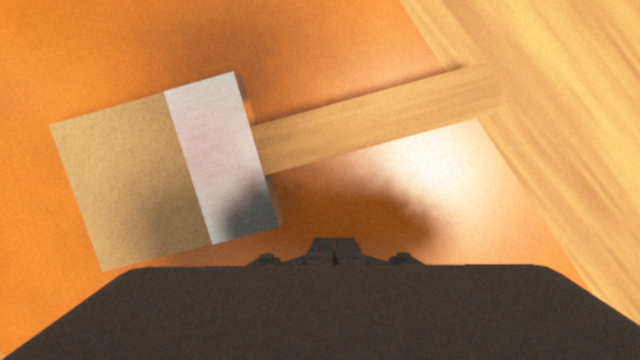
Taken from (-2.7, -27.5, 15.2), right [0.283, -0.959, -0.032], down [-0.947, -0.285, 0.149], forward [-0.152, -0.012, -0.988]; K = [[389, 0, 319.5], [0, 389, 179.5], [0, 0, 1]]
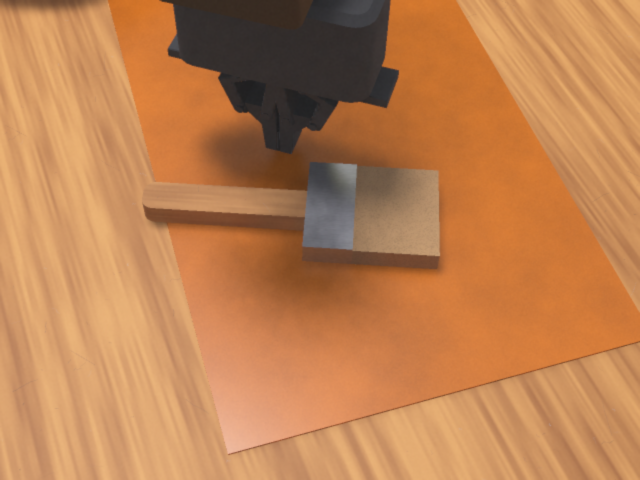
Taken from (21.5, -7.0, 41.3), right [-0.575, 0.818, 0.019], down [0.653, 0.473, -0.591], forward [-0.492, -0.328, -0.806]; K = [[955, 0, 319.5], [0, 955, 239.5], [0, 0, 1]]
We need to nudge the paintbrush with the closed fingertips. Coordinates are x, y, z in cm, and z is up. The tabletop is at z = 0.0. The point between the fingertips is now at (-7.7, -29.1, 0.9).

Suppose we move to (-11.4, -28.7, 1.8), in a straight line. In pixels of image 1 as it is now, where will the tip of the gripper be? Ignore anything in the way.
(296, 354)

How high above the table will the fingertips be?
1.8 cm

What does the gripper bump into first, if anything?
Nothing

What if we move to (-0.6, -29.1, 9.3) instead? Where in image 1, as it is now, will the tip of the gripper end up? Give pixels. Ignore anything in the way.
(484, 8)
